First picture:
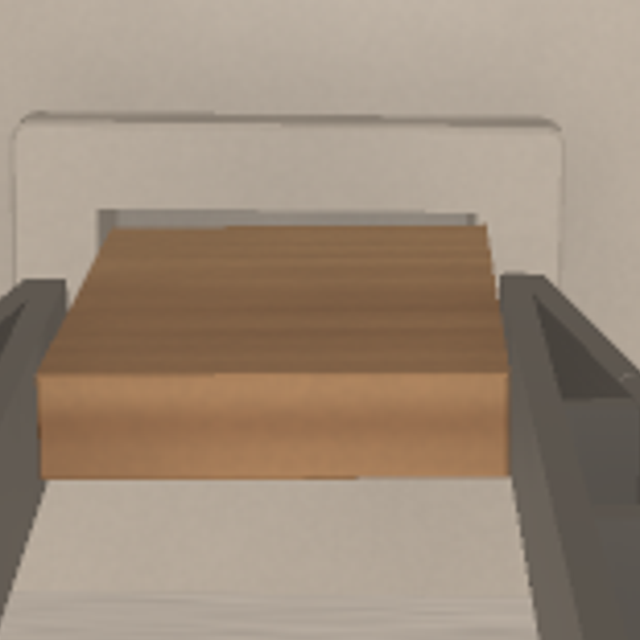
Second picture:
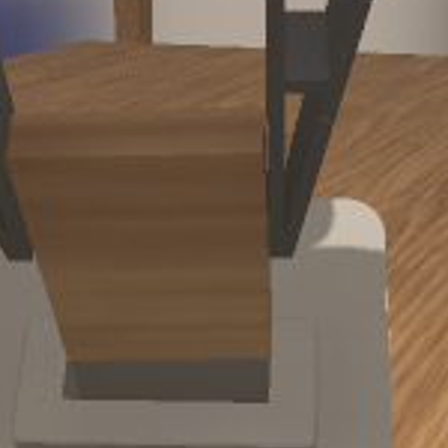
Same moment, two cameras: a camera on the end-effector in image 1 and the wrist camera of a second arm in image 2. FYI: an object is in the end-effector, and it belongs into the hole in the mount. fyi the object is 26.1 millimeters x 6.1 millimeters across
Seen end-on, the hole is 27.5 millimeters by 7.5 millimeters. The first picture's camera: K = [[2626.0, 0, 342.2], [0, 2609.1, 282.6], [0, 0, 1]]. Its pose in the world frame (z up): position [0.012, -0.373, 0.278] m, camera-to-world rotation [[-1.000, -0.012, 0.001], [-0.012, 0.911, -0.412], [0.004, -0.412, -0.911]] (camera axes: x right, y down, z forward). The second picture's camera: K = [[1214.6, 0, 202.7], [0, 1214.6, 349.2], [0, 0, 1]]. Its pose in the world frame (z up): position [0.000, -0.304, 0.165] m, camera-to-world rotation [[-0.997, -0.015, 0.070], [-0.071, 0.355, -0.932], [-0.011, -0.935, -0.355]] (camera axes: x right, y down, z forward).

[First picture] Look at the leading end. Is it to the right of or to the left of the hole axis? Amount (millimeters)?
1 mm right

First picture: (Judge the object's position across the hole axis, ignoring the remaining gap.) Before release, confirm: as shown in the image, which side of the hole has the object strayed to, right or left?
Right

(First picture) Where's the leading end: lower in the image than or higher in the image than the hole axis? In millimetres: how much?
1 mm higher

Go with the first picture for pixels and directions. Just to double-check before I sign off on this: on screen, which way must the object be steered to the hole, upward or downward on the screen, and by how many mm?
Downward, 1 mm

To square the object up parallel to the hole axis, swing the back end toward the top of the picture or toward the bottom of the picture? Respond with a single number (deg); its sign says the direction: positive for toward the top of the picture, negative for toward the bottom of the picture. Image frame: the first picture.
0

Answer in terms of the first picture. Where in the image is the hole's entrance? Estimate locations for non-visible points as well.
(287, 260)

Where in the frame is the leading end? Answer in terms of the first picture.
(299, 267)

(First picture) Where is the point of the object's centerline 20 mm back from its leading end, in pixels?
(287, 339)

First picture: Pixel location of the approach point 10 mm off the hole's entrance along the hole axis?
(283, 292)

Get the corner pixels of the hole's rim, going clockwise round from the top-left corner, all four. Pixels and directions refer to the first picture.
(97, 208), (477, 212), (475, 312), (98, 308)

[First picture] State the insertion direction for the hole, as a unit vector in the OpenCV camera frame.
[0.00, -0.23, 0.97]

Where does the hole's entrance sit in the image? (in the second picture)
(166, 376)

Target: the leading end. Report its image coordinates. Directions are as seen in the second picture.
(170, 340)

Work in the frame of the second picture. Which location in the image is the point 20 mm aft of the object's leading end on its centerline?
(154, 247)

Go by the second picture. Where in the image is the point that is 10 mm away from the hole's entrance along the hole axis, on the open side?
(160, 336)

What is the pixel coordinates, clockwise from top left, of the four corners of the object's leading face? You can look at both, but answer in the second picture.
(72, 321), (272, 318), (272, 359), (68, 361)

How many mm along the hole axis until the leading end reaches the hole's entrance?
7 mm

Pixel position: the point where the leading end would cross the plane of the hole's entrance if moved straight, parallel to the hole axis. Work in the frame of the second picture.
(174, 369)

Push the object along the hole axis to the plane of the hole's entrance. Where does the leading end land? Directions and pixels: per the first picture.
(301, 245)

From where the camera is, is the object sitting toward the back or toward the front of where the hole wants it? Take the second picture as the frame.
back
